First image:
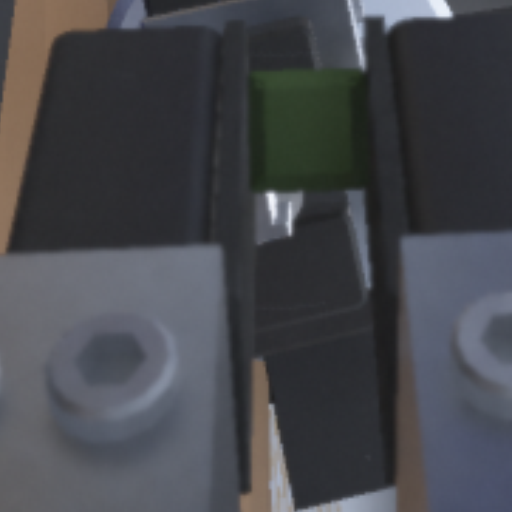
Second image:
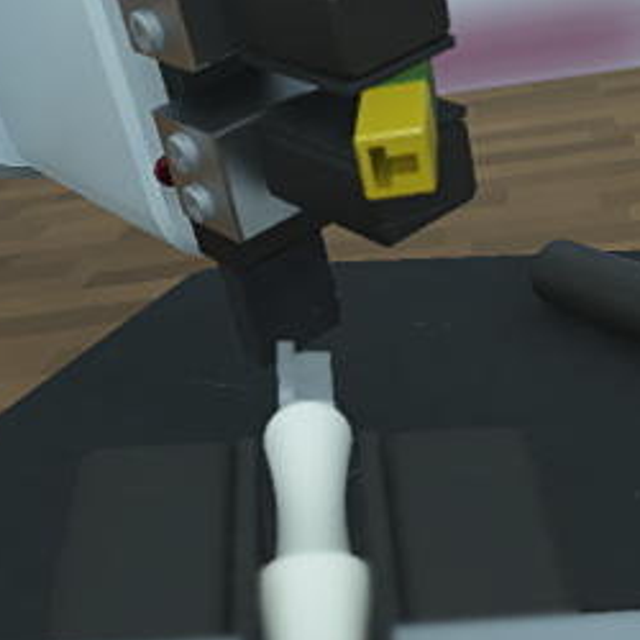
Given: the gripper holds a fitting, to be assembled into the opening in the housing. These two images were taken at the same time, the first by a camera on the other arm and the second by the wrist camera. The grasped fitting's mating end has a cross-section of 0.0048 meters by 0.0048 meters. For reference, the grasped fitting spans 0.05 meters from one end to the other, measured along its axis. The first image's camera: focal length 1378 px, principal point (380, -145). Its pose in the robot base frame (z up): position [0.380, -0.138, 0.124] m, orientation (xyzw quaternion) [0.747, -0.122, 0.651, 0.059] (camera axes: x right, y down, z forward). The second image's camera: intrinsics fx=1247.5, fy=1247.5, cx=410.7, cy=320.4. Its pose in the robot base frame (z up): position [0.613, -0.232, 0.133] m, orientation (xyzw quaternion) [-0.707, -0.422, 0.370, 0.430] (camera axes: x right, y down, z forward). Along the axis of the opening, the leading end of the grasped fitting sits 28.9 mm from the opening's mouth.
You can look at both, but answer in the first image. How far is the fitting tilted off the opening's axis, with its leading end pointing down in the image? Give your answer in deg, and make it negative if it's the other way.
7
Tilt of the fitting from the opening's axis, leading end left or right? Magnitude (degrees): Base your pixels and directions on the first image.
0°
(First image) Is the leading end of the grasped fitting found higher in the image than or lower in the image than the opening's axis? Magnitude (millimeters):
lower, 8.7 mm
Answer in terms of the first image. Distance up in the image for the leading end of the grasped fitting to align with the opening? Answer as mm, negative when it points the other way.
8.7
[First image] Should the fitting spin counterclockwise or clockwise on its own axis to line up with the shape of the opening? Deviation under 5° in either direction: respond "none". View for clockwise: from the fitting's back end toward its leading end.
counterclockwise
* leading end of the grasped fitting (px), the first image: (263, 218)
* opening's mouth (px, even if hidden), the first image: (308, 131)
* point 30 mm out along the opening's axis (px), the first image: (308, 131)
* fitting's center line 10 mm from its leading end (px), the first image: (265, 200)
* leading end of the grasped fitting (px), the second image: (304, 360)
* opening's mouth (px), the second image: (395, 166)
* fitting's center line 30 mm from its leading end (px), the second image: (314, 585)
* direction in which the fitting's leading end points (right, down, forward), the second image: [-0.10, -0.53, 0.84]
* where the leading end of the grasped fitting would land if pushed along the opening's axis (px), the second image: (329, 214)
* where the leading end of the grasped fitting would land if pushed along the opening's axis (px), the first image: (252, 239)
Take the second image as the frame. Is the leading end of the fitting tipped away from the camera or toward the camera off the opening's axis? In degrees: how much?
away, 2°
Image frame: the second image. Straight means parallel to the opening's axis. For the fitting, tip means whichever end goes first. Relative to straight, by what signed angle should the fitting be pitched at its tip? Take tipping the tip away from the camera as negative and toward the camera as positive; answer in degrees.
+2°
